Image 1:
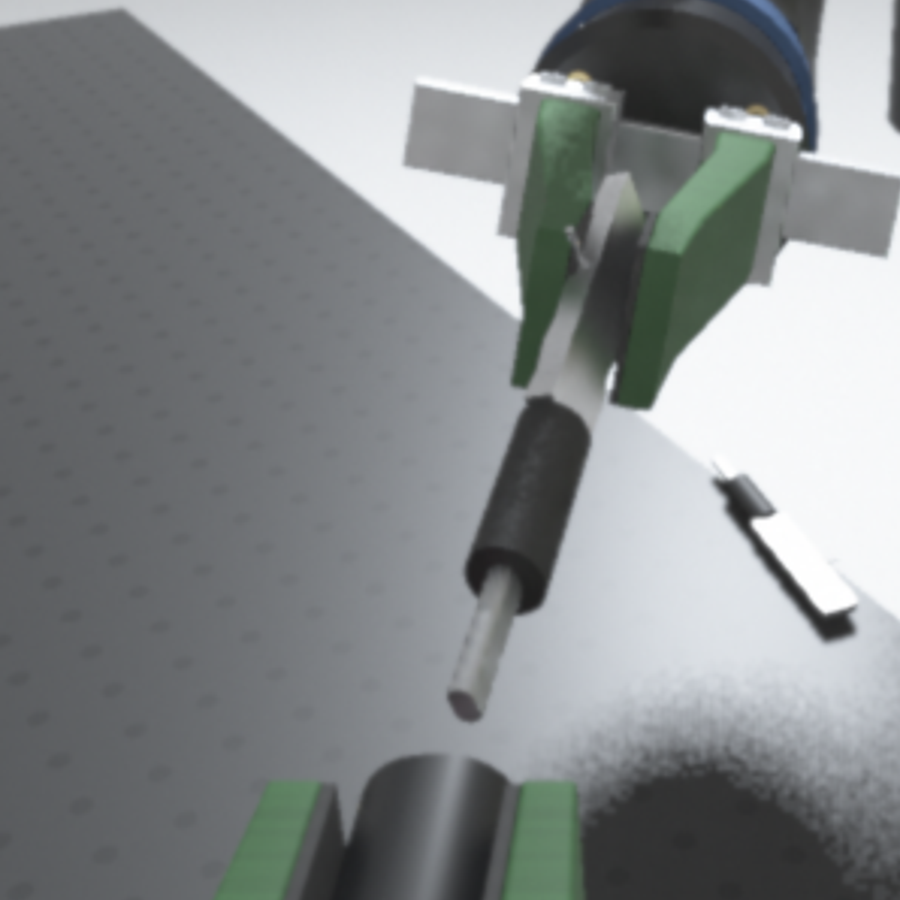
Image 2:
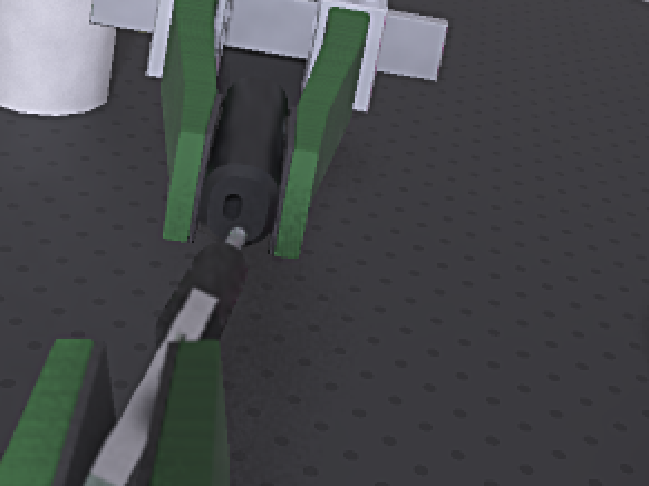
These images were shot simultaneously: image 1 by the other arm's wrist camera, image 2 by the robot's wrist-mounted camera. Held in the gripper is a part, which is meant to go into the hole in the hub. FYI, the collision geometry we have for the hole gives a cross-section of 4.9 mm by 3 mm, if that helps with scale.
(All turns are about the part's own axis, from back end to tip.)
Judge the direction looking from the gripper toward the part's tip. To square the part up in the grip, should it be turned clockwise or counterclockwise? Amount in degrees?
25.4° counterclockwise
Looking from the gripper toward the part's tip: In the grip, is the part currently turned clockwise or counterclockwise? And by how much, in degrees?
25.4° clockwise
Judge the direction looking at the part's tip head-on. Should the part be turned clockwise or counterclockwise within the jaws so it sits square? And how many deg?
25.4° clockwise
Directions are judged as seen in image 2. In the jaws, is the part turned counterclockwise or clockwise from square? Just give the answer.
Clockwise
